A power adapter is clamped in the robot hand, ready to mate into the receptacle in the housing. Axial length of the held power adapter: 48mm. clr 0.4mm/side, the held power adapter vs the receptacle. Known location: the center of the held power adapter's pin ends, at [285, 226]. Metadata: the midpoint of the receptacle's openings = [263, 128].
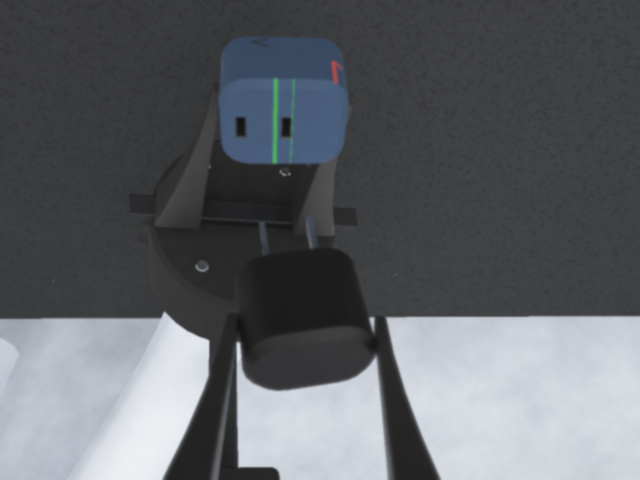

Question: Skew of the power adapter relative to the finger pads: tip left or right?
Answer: Left
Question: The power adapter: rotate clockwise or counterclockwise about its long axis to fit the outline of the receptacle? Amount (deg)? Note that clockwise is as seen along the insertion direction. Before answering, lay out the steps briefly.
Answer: Across its tip, its midline runs from [259, 230] to [311, 223]
Matched to the receptacle, that would run from [259, 228] to [311, 225]
So it's rolled about 5° counterclockwise
Answer: 5° clockwise
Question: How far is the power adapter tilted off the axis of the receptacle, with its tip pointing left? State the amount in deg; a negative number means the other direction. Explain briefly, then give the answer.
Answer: Tip at [285, 226]
30 mm back along its center line: [300, 306]
If it were straight, that would be at [289, 319]
The difference has a component of 11.4 px right
At about 4.14 px/mm, that's 11.4 / 4.14 = 2.8 mm
Its rear end leans asin(2.8 / 30) = 5° that way, so its tip points left
Answer: 5
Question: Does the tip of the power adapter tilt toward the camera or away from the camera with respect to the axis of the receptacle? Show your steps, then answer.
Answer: If it were straight, the power adapter would be seen about 49° from end-on
It's seen about 40° from end-on
Its rear end leans 49 - 40 = 9° toward the camera, so its tip points away from the camera
Answer: Away
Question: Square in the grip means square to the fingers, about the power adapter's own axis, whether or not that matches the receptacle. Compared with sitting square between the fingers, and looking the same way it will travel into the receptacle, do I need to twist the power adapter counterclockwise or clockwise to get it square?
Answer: clockwise
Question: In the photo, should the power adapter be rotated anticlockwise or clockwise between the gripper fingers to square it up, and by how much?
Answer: It should be rotated 4° clockwise between the fingers.
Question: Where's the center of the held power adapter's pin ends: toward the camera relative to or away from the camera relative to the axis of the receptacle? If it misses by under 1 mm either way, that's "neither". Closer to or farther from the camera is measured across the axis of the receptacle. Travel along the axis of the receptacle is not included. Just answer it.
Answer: Away
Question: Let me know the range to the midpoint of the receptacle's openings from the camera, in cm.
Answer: 19.7 cm
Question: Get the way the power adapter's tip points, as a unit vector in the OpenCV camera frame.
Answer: [-0.15, -0.65, 0.74]
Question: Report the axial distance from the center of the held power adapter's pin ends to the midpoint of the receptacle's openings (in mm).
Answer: 26.0
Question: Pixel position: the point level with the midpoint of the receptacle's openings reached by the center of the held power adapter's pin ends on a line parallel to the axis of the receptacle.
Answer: [283, 161]
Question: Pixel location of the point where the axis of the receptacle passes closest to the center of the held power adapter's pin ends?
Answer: [264, 194]
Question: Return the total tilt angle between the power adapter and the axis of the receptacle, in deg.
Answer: 10
